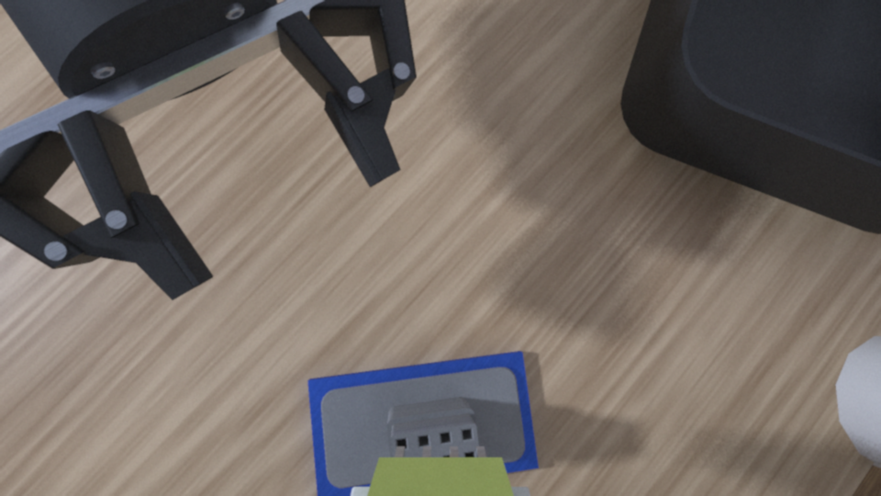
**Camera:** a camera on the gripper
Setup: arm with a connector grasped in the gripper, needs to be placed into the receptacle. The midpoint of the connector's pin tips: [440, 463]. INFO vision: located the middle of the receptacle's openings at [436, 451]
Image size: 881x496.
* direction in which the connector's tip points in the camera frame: [0.00, 0.03, 1.00]
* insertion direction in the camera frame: [-0.08, 0.13, 0.99]
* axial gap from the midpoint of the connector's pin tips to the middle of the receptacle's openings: 28 mm
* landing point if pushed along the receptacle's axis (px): [434, 438]
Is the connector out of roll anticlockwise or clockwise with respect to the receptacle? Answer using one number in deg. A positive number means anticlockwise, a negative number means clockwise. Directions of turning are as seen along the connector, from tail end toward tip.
-7
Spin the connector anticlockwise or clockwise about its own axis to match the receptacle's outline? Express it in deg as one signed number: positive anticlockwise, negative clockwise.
+7
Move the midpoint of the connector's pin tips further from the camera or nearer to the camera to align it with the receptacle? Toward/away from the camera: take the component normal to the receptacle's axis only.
further
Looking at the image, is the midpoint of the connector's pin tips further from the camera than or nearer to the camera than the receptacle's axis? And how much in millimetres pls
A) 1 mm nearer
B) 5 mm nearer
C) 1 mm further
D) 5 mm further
B
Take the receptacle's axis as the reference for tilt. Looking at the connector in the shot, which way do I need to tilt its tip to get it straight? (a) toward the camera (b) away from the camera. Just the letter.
b
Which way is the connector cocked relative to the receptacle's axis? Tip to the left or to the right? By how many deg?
right, 6 degrees
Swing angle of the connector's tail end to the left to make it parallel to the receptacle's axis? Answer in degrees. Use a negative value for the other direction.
-6
